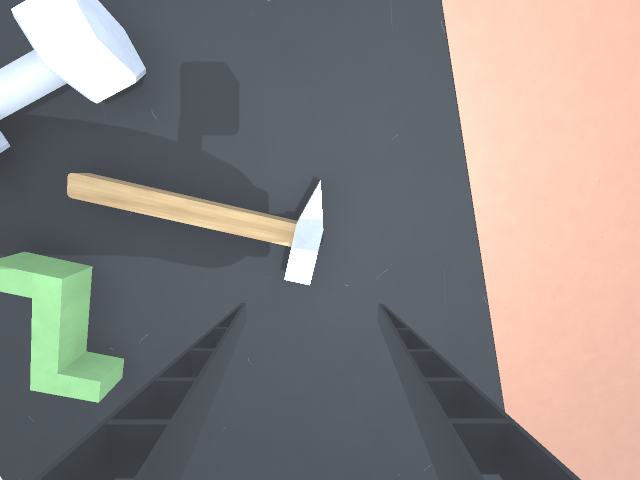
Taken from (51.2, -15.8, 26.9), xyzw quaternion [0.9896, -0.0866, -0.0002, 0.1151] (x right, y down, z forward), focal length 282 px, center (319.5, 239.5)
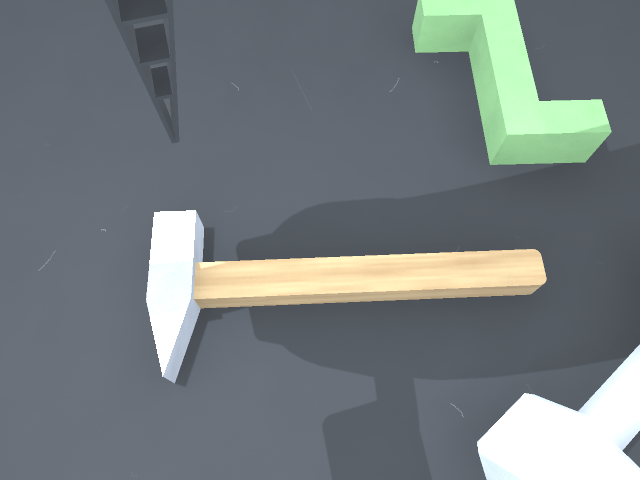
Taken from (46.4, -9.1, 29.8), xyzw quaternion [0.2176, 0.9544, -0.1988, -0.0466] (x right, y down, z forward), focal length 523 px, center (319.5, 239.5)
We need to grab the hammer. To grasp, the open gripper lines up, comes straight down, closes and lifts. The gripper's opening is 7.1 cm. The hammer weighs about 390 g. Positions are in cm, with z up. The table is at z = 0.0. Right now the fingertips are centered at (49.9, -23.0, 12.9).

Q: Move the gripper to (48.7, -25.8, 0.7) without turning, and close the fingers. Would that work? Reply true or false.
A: false

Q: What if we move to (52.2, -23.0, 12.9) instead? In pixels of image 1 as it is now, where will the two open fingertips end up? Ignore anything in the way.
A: (289, 304) and (420, 305)

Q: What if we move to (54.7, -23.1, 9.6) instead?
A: (331, 277) and (439, 278)

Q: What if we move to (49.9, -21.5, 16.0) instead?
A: (221, 315) and (389, 316)

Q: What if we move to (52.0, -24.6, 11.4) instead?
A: (293, 318) and (410, 318)
